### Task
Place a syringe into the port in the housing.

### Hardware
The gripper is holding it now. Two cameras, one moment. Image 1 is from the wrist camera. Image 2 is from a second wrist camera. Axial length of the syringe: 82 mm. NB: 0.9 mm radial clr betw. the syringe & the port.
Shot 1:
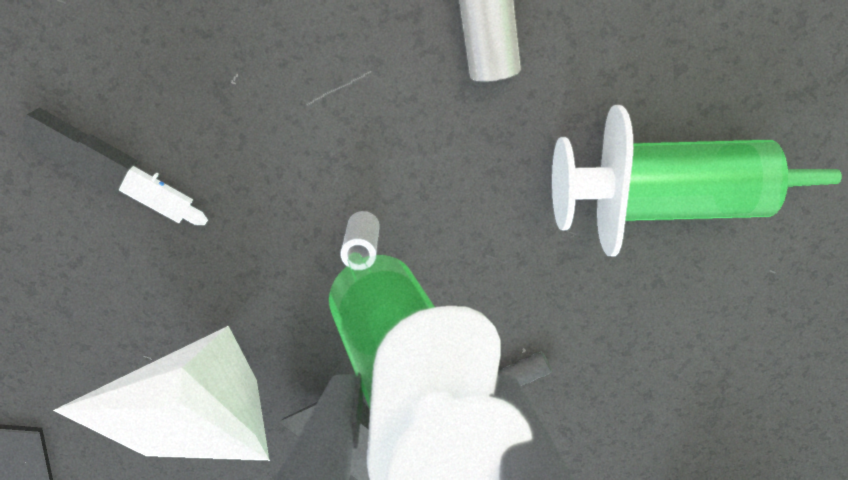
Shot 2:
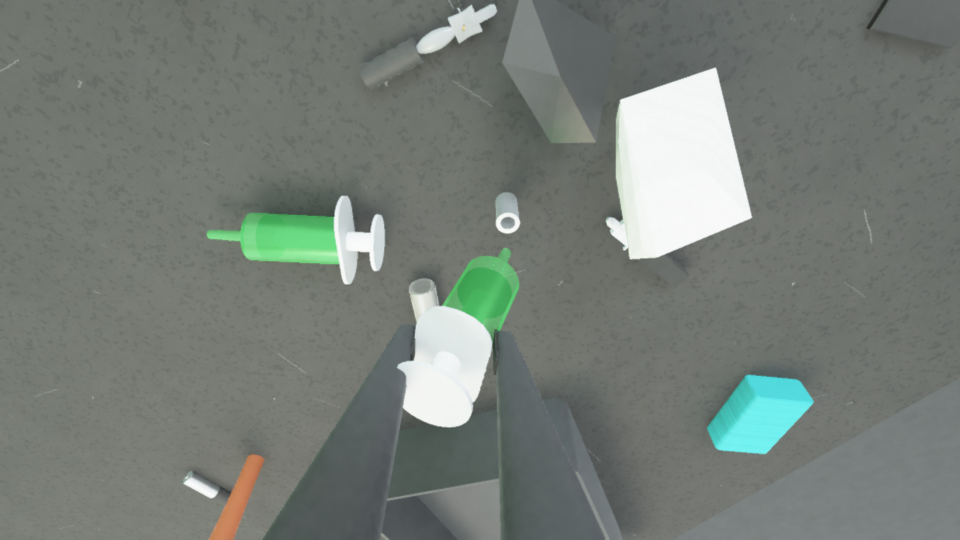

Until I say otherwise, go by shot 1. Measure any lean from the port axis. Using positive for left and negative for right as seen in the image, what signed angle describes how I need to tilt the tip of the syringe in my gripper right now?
-18°
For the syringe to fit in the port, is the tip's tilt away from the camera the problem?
Yes
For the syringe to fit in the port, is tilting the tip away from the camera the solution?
No
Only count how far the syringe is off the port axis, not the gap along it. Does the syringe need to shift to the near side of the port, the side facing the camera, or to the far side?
far
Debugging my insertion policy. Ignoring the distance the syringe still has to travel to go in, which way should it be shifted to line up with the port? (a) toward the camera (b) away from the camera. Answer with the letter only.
b
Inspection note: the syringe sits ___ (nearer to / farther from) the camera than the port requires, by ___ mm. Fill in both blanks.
Nearer to, 6 mm
